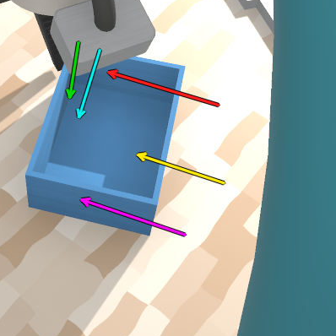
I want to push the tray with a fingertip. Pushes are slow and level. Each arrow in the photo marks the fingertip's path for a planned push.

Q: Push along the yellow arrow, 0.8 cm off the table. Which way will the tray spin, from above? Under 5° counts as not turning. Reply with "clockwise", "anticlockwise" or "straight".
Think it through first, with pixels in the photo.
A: The push goes from [223, 182] to [138, 154].
In the photo, it goes mostly left.
The center of mass is at [108, 139]. Projected to the push's height, it's at [107, 146].
The push's line passes through the center of mass.
Pushing left, through the center of mass, slides it with almost no turn.
Answer: straight
